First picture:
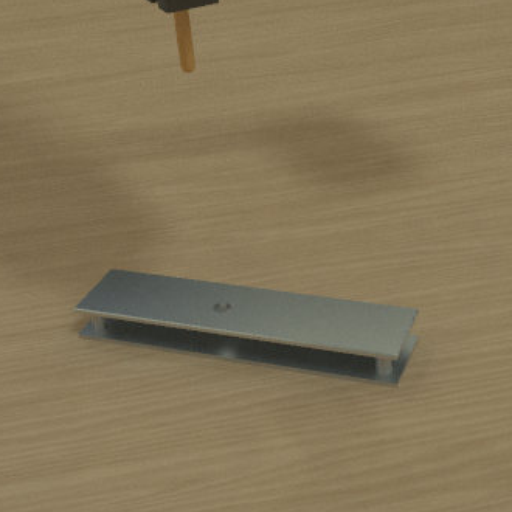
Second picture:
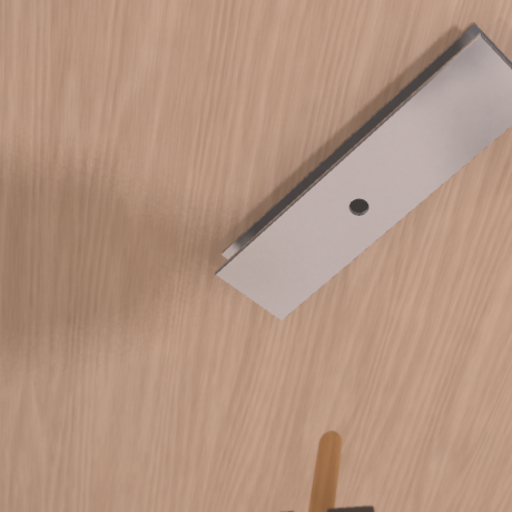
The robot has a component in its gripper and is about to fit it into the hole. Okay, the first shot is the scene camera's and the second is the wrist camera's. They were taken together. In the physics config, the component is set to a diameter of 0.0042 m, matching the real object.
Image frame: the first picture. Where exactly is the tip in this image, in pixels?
(188, 72)

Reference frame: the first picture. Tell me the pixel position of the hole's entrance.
(221, 307)

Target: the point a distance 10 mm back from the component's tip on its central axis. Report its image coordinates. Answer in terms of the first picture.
(184, 36)

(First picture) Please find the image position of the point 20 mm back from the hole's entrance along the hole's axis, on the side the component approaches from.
(215, 252)

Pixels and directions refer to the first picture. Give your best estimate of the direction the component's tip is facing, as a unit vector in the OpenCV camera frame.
[0.10, 0.86, 0.50]

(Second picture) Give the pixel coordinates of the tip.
(332, 433)

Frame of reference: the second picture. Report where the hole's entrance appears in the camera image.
(359, 207)

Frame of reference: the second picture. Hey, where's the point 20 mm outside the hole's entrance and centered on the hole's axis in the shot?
(357, 248)

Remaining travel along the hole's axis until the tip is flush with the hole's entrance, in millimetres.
75.6 mm

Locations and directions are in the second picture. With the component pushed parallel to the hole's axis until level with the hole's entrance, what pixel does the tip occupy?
(347, 209)

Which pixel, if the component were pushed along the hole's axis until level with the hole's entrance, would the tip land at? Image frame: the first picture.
(215, 303)

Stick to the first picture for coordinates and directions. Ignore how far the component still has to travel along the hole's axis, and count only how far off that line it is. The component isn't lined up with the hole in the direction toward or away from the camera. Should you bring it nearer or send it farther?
Nearer

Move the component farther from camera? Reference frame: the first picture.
No

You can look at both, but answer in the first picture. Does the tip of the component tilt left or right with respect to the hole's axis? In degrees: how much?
1 degree right

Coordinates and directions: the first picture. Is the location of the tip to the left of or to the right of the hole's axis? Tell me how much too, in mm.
1.8 mm left

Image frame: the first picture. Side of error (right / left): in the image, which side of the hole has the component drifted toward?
Left

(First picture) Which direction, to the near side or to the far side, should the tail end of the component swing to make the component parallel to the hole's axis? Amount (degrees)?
3 degrees to the near side

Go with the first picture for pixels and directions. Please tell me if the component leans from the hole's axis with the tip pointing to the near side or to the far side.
Near side

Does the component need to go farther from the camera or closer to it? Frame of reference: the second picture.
Closer to the camera, by 0.9 mm.

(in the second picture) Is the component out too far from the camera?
Yes
